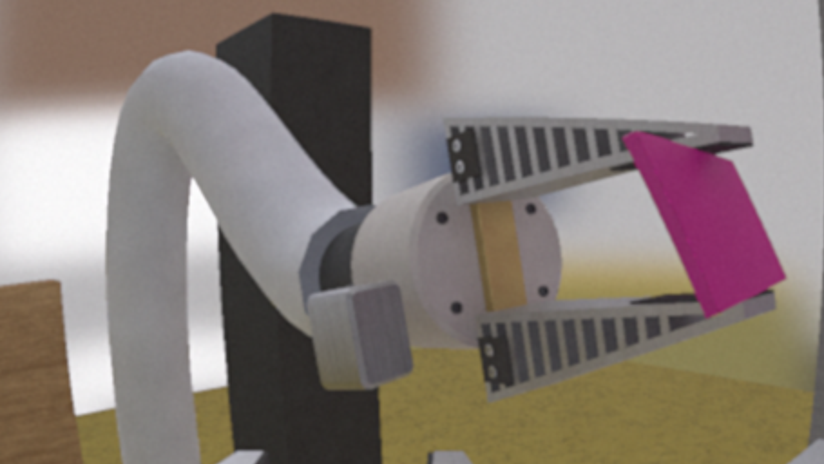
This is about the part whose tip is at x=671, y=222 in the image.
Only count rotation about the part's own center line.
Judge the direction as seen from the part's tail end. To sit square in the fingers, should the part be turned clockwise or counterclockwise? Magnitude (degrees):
Counterclockwise, 17.9 deg
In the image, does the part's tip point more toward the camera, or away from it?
Toward
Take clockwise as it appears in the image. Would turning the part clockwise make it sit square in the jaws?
Yes
